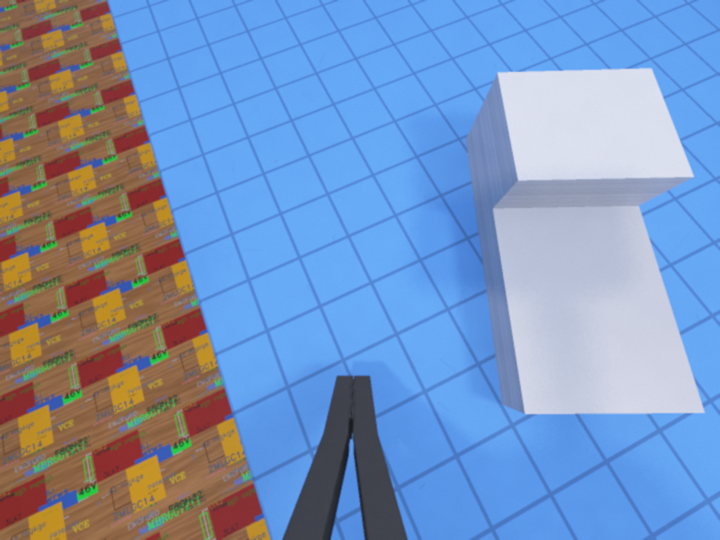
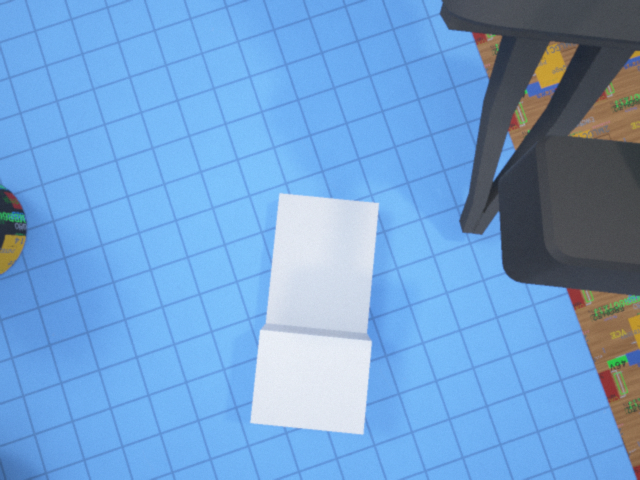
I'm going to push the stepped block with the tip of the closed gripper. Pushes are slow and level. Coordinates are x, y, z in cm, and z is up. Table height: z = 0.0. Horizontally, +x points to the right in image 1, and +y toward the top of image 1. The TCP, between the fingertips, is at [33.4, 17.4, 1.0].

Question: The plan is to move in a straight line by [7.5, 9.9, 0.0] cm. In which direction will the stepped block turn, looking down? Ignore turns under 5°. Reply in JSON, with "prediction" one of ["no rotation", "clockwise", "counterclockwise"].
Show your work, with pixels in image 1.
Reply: The push goes from [353, 386] to [515, 157].
In image 1, it goes mostly up.
The center of mass is at [562, 213]. Projected to the push's height, it's at [556, 218].
The push's line passes left of the center of mass.
Pushing up, left of the center of mass, turns it clockwise.
Answer: {"prediction": "clockwise"}

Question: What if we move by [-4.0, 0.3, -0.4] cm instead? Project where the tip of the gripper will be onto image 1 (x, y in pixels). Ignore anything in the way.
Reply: [251, 376]

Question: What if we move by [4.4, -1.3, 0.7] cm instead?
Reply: [486, 430]

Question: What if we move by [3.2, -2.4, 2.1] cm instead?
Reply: [467, 490]
